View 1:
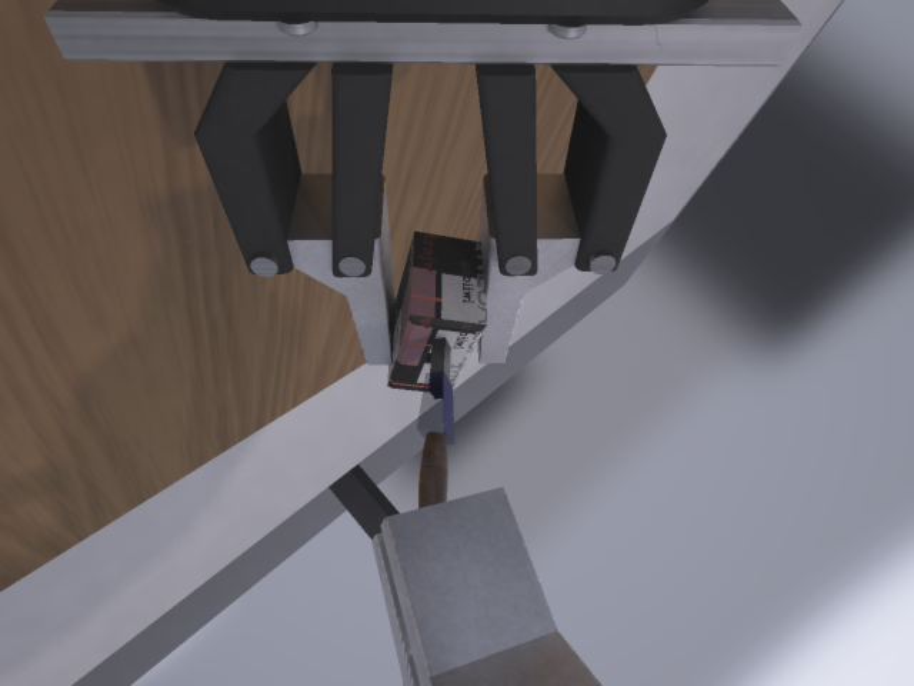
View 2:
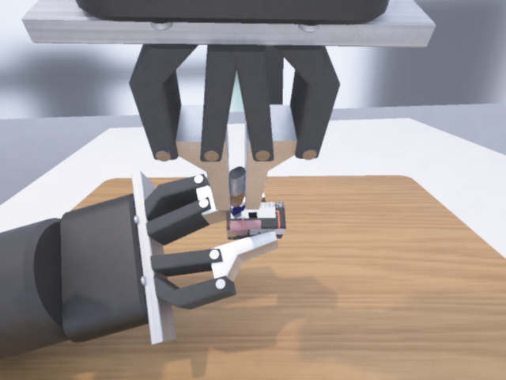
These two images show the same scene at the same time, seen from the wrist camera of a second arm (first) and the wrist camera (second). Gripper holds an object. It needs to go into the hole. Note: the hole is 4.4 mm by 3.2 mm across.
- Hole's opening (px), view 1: (434, 358)
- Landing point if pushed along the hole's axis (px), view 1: (441, 338)
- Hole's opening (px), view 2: (252, 215)
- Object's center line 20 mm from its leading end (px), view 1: (435, 441)

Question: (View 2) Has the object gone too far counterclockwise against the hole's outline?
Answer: Yes

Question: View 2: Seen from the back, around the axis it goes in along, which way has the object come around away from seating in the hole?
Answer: Counterclockwise
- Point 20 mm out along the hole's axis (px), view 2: (254, 201)
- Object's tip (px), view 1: (441, 342)

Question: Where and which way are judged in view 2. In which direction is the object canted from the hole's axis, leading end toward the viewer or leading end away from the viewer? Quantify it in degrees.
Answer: 2° away

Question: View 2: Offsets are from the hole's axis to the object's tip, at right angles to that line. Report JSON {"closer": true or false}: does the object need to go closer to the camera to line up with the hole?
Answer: {"closer": false}
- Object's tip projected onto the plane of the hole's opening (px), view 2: (236, 215)

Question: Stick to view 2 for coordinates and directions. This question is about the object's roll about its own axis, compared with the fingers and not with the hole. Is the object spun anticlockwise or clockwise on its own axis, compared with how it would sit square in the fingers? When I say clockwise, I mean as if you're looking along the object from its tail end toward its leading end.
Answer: Anticlockwise
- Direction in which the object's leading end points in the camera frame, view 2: [-0.05, 0.34, 0.94]
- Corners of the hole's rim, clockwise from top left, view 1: (428, 352), (444, 354), (439, 364), (424, 362)
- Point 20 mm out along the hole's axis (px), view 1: (432, 452)

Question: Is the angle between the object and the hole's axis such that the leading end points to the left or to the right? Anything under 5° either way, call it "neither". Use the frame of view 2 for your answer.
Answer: neither

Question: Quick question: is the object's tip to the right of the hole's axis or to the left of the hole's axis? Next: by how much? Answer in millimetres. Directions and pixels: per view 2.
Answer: 8.2 mm left

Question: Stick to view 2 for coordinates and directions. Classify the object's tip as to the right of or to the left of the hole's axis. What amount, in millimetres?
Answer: 8.2 mm left
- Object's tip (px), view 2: (236, 215)
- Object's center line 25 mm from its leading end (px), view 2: (237, 199)
